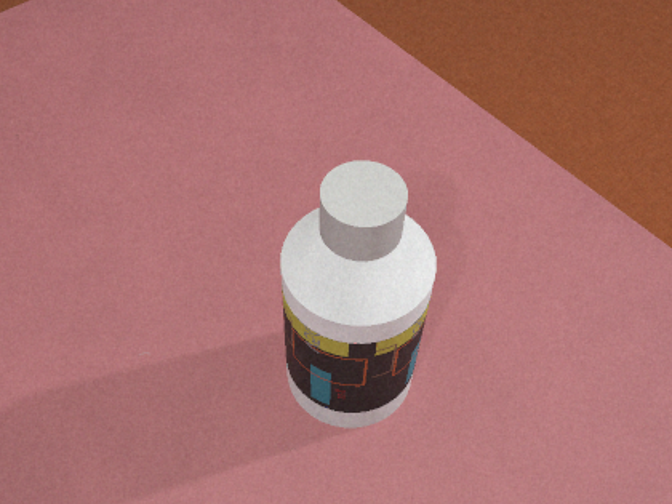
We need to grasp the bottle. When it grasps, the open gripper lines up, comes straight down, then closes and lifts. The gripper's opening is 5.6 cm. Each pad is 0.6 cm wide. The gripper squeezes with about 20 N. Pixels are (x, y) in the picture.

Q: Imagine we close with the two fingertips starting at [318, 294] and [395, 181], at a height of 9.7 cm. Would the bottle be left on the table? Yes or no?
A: No
